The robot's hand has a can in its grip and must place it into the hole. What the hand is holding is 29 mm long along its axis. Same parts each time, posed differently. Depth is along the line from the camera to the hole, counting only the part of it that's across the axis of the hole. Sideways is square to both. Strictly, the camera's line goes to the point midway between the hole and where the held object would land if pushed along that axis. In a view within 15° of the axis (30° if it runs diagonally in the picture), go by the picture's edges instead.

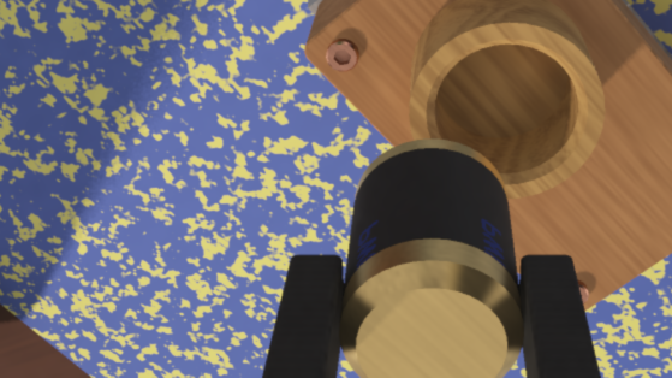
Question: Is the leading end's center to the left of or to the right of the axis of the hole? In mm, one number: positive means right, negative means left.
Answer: -12.0
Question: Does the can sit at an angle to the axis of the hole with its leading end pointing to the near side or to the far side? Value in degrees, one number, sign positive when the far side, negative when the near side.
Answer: -3
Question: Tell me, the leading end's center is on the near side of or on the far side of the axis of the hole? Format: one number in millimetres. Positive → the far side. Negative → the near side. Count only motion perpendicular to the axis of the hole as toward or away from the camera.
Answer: 0.1
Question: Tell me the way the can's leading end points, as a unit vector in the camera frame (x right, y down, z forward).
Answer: [0.00, -0.44, 0.90]
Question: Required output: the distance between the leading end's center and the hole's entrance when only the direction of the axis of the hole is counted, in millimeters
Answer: 22.5

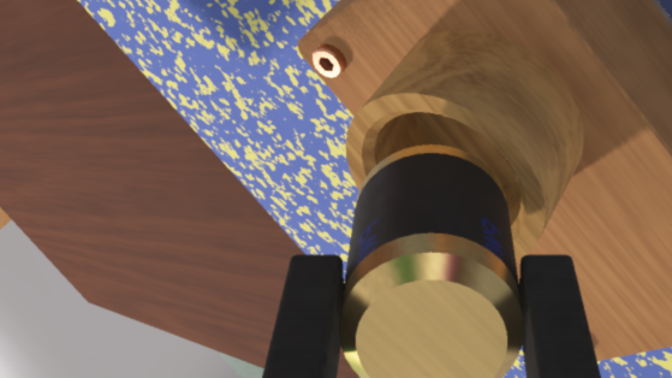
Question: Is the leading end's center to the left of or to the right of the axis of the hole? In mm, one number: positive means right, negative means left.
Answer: 0.5
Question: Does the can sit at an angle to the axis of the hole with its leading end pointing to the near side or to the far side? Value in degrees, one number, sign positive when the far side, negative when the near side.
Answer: 25
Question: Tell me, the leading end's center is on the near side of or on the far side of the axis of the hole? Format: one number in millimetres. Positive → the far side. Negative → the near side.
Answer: -0.2
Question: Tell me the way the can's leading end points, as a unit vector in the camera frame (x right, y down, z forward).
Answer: [0.00, -0.37, 0.93]
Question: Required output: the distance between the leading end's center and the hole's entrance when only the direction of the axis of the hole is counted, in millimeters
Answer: 4.2

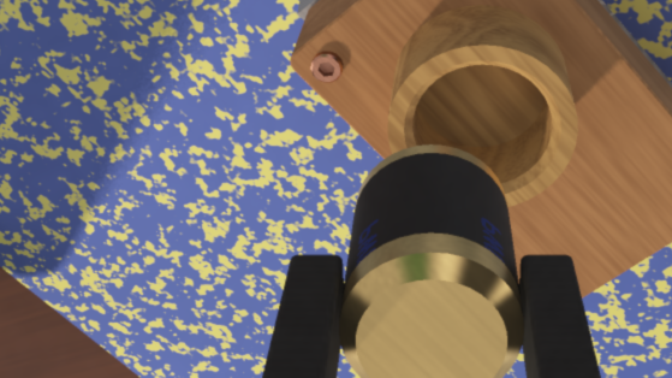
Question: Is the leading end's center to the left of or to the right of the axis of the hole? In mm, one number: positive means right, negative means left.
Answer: -7.5
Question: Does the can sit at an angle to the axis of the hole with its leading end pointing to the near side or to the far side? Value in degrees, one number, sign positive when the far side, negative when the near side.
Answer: 4
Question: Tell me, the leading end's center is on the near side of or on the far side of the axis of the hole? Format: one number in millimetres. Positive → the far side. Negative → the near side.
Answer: -3.4
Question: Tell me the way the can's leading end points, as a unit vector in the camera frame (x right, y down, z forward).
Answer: [0.00, -0.37, 0.93]
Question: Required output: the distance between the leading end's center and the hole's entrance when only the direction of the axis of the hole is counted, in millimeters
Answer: 25.5

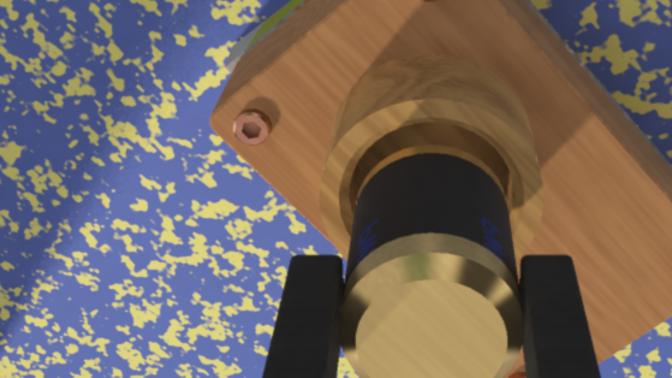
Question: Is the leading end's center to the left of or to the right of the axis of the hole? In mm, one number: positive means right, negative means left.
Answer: 0.0
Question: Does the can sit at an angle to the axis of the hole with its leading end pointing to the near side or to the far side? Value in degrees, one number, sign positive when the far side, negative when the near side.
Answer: 0
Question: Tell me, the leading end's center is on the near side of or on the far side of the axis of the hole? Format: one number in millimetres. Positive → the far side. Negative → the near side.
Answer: 0.0
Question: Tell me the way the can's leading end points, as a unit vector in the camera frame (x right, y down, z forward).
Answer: [0.00, -0.37, 0.93]
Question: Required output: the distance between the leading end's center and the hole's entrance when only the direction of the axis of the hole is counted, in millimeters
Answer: 0.9

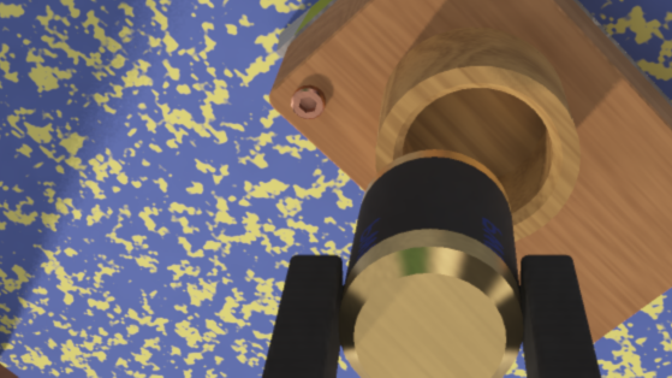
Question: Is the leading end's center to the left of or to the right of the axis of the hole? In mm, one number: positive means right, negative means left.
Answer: -6.4
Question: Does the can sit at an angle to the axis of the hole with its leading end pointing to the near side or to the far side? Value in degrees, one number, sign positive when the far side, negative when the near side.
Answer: 3
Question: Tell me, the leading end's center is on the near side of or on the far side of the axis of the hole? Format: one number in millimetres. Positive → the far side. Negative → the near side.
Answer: 0.0
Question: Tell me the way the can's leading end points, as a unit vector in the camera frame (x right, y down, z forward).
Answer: [0.03, -0.32, 0.95]
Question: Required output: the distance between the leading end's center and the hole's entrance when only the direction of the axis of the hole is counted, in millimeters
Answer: 13.9

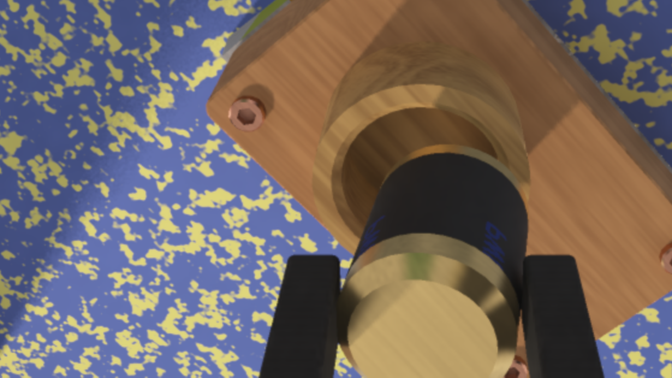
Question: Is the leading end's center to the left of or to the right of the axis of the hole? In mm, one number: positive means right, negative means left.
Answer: 4.6
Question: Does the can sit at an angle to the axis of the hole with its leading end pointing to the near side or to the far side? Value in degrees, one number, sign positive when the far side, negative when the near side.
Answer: 0
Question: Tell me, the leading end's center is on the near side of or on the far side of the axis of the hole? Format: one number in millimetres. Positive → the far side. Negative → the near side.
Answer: 0.2
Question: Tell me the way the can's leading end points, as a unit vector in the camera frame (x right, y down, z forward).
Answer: [0.15, -0.38, 0.91]
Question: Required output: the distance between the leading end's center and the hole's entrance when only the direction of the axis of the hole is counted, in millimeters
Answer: 5.2

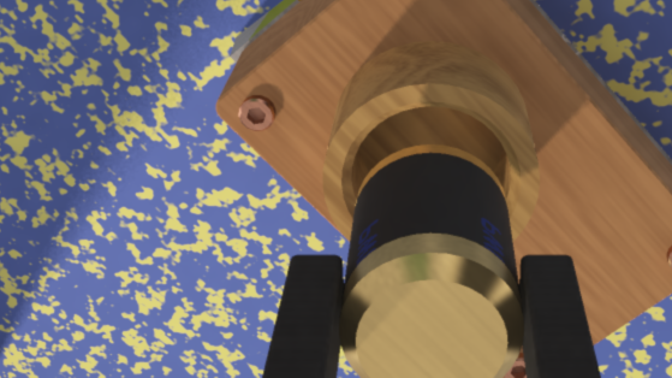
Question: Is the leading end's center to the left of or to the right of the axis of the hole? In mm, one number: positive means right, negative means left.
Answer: 0.0
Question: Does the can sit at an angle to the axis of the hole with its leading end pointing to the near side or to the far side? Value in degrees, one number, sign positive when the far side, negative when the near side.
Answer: 0
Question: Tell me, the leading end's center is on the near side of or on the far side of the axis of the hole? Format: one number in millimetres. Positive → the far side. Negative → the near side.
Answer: 0.1
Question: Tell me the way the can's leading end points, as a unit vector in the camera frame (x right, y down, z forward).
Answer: [0.00, -0.37, 0.93]
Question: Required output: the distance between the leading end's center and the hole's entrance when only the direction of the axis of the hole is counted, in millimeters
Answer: 5.6

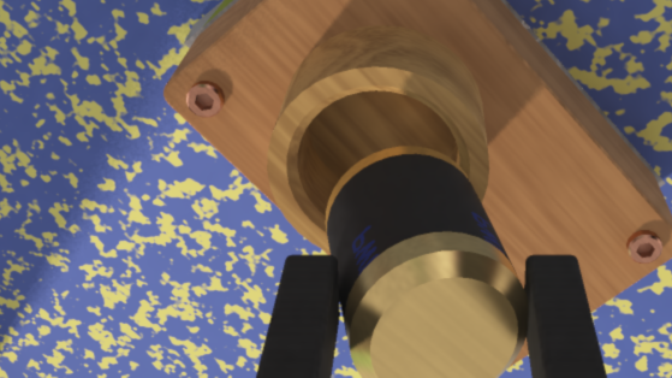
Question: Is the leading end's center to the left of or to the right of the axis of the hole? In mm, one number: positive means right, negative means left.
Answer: 3.2
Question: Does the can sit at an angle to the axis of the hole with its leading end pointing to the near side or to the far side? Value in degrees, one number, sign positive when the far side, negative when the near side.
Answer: 1
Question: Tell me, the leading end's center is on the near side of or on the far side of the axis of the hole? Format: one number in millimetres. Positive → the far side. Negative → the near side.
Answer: 3.2
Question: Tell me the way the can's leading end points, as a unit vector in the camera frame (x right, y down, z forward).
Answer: [-0.21, -0.36, 0.91]
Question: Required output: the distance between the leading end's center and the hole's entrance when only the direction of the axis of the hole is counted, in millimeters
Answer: 4.1
